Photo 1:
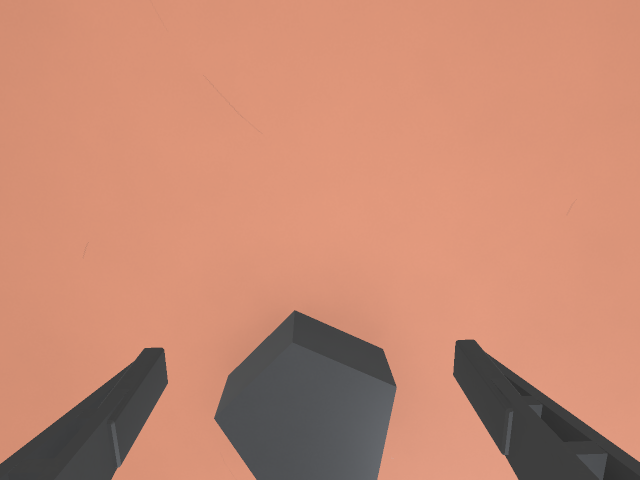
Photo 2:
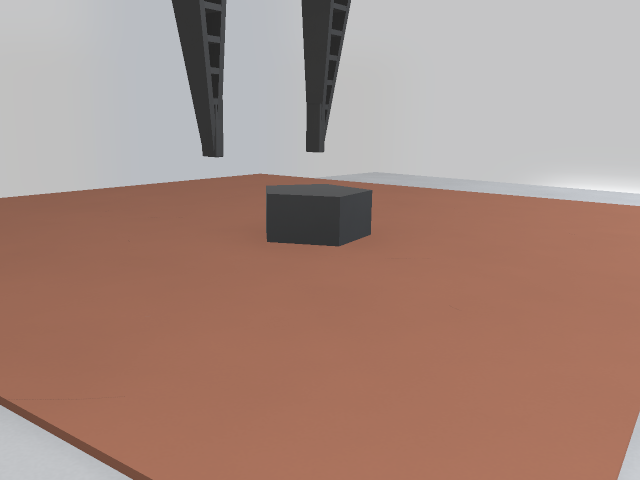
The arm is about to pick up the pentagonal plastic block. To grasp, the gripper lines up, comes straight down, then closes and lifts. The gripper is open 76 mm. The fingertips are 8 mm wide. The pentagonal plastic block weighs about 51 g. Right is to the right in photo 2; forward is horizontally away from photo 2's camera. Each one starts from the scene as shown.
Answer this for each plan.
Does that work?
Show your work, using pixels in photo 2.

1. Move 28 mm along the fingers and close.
Open fingertips: (217, 210) and (311, 197)
Their height above the table: 13 mm
Way in: clear.
The fingers overlap it by 11 mm from their tips.
They meet a corner or a slope.
That's too steep for friction to hold.
Answer: No

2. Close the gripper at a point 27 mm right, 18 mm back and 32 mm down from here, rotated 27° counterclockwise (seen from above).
Open fingertips: (298, 227) and (329, 206)
Their height above the table: 10 mm
Way in: clear.
The fingers overlap it by 15 mm from their tips.
Width at the pads: 55 mm
Once gripped, the pads press on it head-on.
Weight: about 51 g
Center of mass: (313, 212), 2 mm horizontally from the middle of where it's gripped
The pads can hold that.
Answer: Yes

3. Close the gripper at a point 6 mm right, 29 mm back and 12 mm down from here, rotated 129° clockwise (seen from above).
Open fingertips: (266, 174) and (287, 190)
Their height above the table: 29 mm
Way in: clear.
Between the pads: nothing. They close 5 mm short of it.
Answer: No

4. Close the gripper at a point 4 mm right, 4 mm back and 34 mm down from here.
Open fingertips: (225, 223) and (318, 208)
Their height above the table: 7 mm
Way in: clear.
The fingers overlap it by 17 mm from their tips.
They meet a corner or a slope.
That's too steep for friction to hold.
Answer: No

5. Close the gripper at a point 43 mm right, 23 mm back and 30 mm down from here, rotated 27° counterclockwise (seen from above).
Open fingertips: (331, 227) and (355, 205)
Their height above the table: 11 mm
Way in: clear.
The fingers overlap it by 13 mm from their tips.
Width at the pads: 46 mm
Once gripped, the pads press on it about 20° from head-on.
Weight: about 51 g
Center of mass: (313, 212), 17 mm horizontally from the middle of where it's gripped
The pads can hold that.
Answer: Yes
